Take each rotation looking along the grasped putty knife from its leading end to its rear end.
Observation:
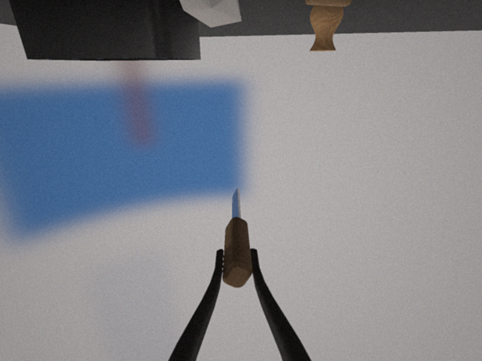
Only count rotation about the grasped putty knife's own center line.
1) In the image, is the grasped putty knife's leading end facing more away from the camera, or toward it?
away
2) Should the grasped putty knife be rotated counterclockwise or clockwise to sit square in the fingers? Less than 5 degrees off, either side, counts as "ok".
clockwise
